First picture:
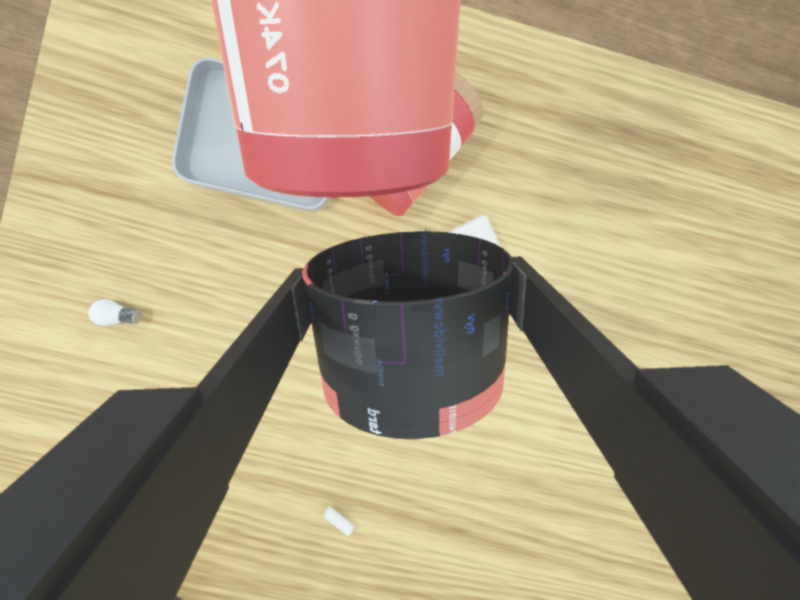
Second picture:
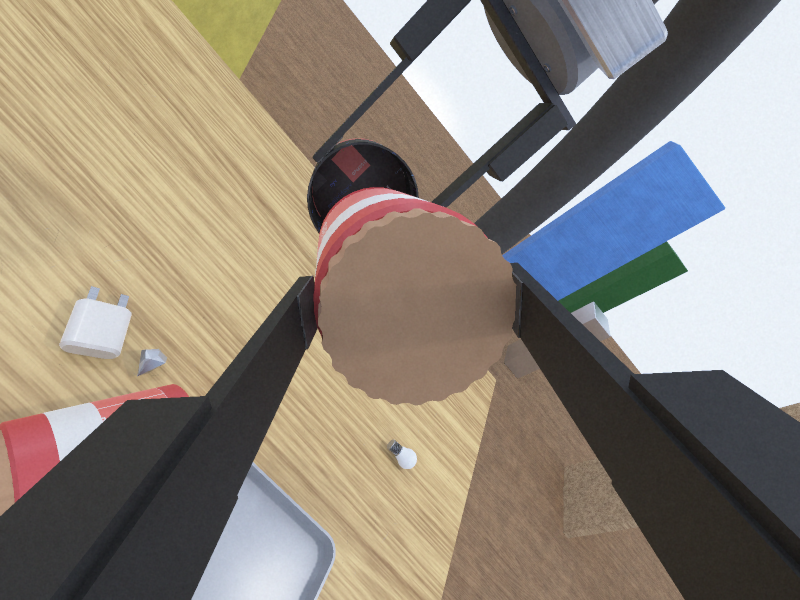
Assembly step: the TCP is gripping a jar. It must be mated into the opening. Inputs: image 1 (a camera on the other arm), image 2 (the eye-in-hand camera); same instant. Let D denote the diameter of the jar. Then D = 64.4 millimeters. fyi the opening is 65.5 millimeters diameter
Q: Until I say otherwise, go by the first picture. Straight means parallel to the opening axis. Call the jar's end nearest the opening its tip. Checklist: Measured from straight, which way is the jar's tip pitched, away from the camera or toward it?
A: The tip is pitched 5.4° away from the camera.
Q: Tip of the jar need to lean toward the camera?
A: Yes
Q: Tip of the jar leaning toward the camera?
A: No
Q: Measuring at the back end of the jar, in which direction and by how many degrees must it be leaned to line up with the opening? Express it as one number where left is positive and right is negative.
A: +3.1°
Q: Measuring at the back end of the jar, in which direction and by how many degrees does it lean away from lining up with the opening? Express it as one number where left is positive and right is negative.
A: -3.1°
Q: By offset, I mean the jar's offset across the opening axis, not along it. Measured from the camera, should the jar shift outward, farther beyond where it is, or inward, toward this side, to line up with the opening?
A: Inward
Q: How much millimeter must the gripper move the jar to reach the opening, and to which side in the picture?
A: 16 mm to the right
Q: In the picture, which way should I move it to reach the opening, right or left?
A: right
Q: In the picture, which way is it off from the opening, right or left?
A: left
